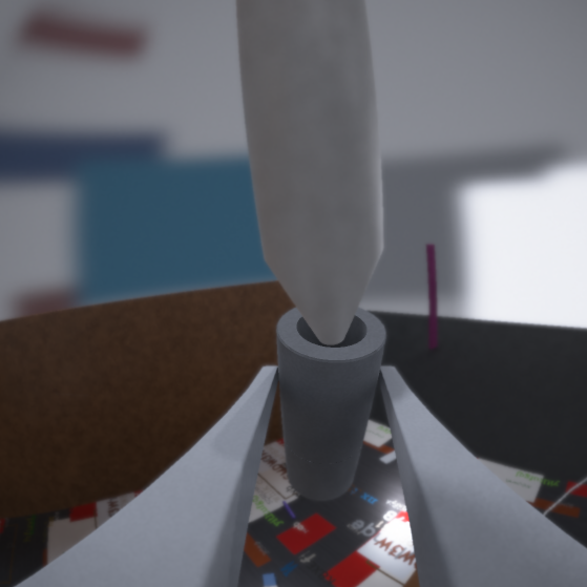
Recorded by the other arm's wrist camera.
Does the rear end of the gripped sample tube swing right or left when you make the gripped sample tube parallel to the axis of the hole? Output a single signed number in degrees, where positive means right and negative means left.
7.9

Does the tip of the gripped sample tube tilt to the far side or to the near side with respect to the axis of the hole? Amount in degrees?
0.7° to the far side

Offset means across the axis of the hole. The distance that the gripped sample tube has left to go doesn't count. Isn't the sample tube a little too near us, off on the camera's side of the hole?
Yes

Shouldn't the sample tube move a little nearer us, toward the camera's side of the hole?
No
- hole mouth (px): (331, 326)
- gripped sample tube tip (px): (331, 337)
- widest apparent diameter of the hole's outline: 70 px
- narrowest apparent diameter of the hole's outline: 38 px
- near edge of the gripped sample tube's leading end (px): (331, 345)
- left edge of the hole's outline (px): (296, 323)
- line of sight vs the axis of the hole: 57.8°
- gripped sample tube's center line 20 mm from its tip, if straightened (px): (340, 213)
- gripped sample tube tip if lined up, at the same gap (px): (335, 282)
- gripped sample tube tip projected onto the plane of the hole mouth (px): (327, 390)
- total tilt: 8.0°
